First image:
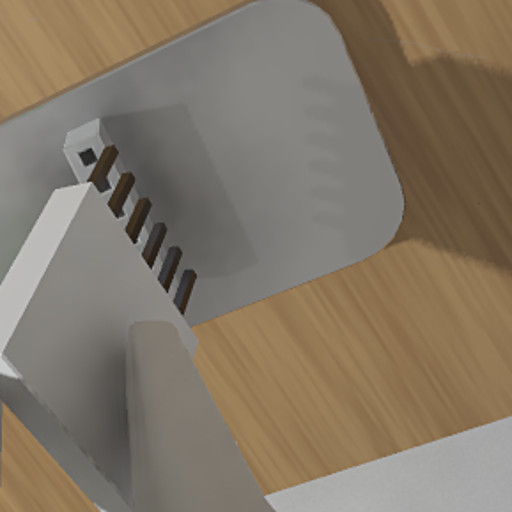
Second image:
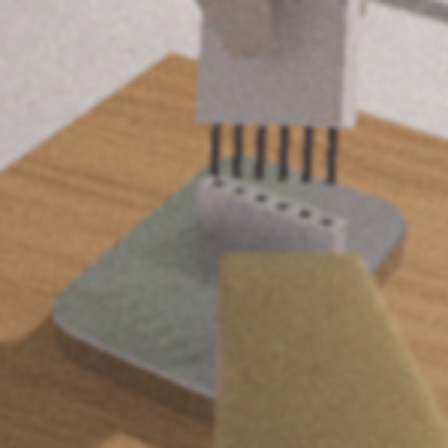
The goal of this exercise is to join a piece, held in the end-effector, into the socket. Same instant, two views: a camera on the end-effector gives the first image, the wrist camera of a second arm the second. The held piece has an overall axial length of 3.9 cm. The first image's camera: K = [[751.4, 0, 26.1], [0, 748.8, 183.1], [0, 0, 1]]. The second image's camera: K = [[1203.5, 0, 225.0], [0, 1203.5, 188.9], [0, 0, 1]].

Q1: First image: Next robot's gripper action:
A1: Tilt the piece's back end 20° to the right and 26° nearer to the camera, pivoting on its leading end. Move the piece 4.8 mm to the left and 5.1 mm further from the camera. Then push it straight in.

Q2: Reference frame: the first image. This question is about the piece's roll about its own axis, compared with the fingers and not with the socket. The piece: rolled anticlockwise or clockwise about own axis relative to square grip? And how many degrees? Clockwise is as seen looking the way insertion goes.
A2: Anticlockwise, 35°
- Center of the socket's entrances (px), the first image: (122, 225)
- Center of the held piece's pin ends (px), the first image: (153, 214)
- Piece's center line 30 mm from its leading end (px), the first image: (82, 380)
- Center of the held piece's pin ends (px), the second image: (270, 180)
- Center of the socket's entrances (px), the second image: (271, 201)
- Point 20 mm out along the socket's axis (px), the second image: (277, 116)
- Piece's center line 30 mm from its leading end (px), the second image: (278, 25)
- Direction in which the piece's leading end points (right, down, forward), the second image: [-0.05, 1.00, 0.03]
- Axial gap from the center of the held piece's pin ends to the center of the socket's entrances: 9.6 mm
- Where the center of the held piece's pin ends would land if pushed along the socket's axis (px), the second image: (268, 220)
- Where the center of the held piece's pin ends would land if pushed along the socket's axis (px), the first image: (151, 194)
